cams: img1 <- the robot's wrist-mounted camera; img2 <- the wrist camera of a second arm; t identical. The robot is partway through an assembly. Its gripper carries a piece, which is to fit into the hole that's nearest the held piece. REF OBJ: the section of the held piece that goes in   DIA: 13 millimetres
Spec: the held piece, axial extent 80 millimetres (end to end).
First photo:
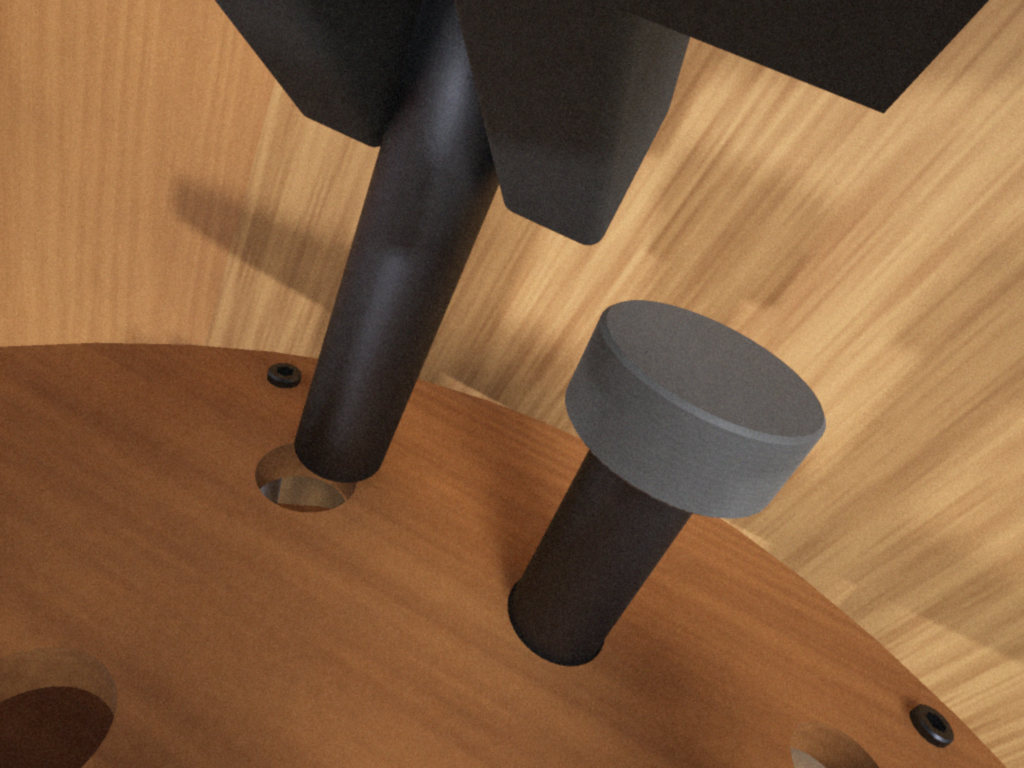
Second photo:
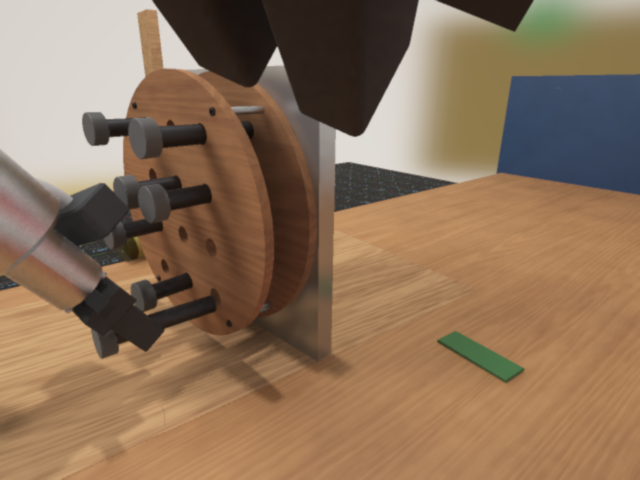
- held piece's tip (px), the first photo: (340, 448)
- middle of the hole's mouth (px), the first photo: (307, 475)
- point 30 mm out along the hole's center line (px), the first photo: (346, 290)
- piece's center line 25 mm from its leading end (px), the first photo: (389, 311)
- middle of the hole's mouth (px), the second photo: (215, 296)
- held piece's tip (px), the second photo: (212, 303)
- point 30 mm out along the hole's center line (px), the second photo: (178, 311)
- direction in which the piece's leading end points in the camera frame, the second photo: [0.75, -0.20, 0.62]
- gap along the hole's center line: 2.4 mm
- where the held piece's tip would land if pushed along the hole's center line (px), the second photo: (215, 302)
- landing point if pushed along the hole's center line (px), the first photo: (337, 460)
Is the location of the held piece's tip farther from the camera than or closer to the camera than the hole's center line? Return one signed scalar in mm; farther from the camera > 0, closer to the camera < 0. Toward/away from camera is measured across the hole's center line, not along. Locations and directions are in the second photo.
3.9
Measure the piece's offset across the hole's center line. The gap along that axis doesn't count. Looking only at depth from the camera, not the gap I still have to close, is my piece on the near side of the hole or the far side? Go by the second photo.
It's on the far side.
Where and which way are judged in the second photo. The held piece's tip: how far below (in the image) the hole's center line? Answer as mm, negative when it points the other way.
3.8
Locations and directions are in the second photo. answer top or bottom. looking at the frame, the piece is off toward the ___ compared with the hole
bottom
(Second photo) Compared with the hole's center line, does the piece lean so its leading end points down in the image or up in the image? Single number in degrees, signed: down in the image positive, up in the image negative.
4
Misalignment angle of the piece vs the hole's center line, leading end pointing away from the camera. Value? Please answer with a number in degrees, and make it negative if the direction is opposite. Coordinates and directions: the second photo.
-4
